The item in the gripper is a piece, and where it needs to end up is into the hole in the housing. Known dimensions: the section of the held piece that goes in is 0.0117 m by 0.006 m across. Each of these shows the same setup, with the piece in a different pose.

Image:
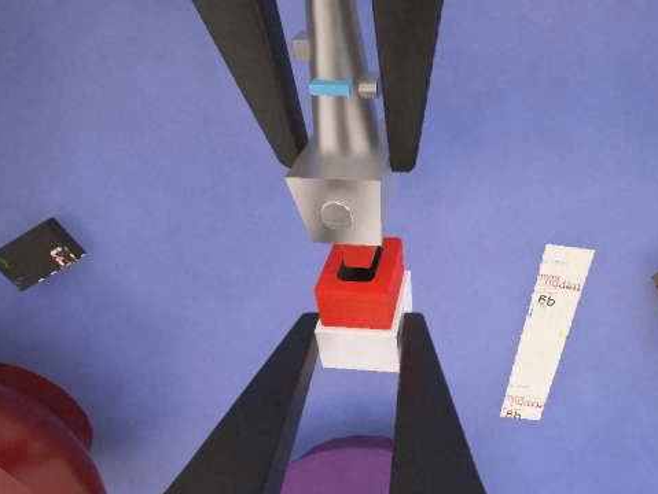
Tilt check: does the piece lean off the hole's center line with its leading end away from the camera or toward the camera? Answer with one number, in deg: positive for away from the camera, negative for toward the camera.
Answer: 0
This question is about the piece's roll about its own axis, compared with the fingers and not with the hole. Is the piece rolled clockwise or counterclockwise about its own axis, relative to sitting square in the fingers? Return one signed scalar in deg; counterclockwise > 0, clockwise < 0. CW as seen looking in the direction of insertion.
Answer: 0
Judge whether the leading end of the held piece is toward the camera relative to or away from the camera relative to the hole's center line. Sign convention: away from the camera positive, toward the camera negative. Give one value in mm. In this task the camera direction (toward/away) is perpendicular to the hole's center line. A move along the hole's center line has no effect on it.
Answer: 0.0
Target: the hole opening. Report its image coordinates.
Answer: (360, 262)
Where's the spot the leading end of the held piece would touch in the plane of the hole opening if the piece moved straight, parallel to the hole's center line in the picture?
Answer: (363, 262)
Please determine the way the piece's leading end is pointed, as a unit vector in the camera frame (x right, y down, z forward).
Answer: [0.01, 0.72, 0.69]

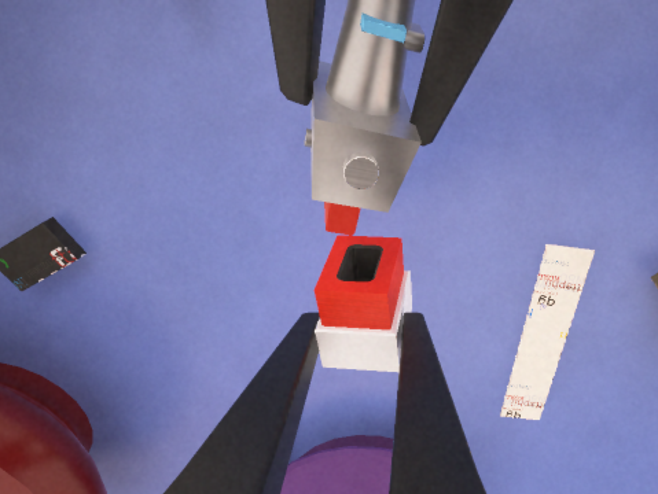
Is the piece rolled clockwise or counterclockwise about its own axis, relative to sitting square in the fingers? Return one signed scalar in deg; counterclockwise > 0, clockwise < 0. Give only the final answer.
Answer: 16
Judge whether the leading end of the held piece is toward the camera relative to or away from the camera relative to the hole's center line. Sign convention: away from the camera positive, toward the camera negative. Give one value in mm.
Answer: -3.0
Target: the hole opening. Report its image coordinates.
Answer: (360, 262)
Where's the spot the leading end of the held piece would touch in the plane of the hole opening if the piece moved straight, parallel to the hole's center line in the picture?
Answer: (347, 271)
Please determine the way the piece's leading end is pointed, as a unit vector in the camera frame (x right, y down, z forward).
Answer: [-0.29, 0.70, 0.65]

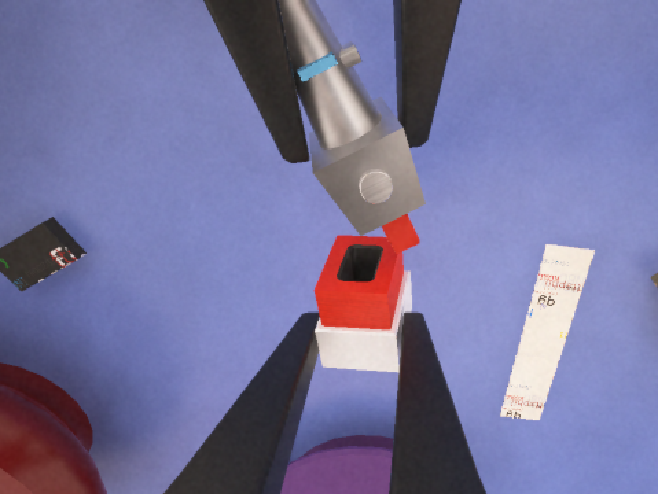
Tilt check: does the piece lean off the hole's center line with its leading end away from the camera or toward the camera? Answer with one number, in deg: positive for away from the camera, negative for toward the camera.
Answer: -6
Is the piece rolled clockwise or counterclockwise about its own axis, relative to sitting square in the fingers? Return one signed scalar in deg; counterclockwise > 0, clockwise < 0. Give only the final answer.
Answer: -1
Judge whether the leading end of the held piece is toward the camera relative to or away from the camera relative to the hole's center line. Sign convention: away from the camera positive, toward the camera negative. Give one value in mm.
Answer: -2.4
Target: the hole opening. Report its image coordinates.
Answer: (360, 262)
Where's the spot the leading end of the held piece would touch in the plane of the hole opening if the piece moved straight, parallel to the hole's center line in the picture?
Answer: (405, 264)
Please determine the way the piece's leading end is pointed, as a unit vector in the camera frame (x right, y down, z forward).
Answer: [0.38, 0.70, 0.60]

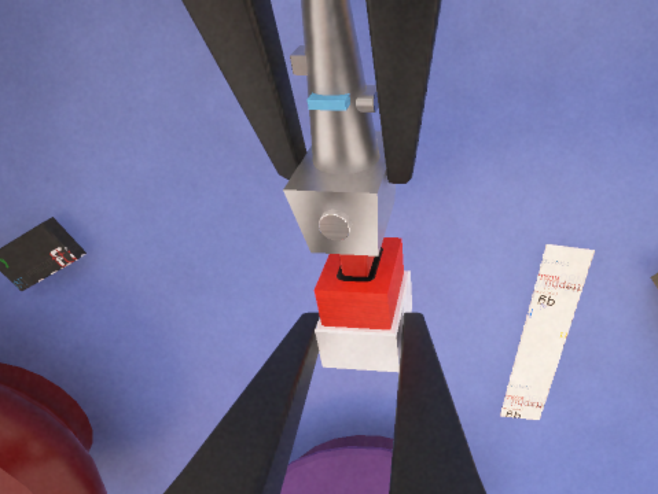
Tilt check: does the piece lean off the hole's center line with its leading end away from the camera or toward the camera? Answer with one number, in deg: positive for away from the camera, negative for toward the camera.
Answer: 0
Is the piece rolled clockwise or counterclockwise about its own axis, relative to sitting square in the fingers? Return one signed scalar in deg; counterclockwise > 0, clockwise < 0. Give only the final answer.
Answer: 0
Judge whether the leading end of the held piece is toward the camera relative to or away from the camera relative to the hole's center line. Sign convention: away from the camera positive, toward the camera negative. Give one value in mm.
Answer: 0.0
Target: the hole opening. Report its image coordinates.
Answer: (360, 262)
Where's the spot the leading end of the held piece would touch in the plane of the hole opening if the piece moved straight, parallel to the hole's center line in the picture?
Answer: (360, 262)
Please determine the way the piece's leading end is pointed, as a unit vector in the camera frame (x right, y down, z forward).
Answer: [0.01, 0.72, 0.69]

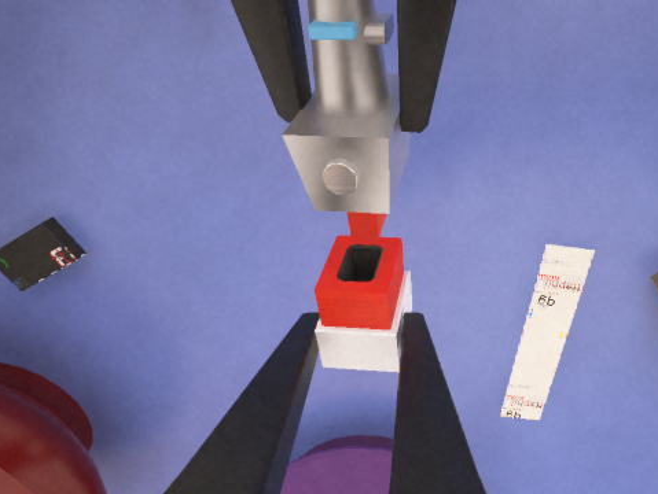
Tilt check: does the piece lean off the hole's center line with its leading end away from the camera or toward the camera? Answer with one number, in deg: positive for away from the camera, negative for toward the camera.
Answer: 2
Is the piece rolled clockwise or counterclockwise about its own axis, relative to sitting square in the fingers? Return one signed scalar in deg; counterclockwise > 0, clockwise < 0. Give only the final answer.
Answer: -1
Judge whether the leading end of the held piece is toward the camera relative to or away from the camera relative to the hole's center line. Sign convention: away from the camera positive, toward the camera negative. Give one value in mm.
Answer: -3.8
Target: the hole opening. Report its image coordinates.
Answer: (360, 262)
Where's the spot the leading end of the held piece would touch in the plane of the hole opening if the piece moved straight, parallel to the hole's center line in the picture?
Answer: (375, 270)
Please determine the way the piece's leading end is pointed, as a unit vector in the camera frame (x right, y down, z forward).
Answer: [0.03, 0.69, 0.72]
